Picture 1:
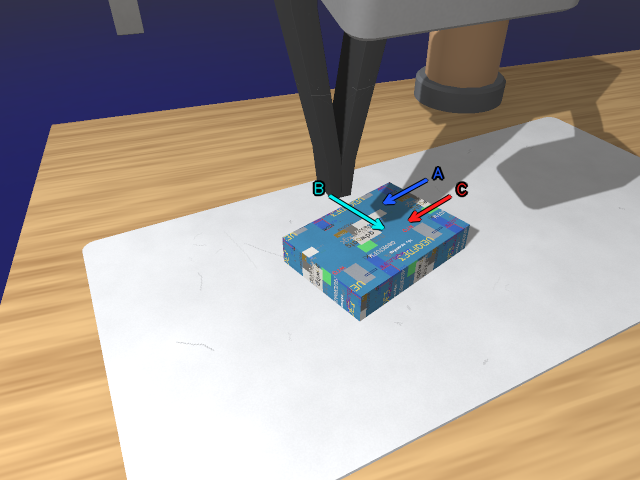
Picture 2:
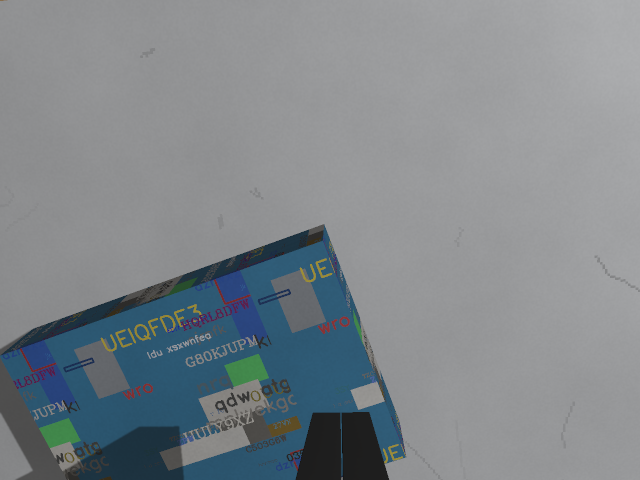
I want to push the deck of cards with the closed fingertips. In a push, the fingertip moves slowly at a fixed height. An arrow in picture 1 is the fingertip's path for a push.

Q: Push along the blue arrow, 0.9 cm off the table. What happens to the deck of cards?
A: It slides, and turns counterclockwise by about 10° (seen from above).
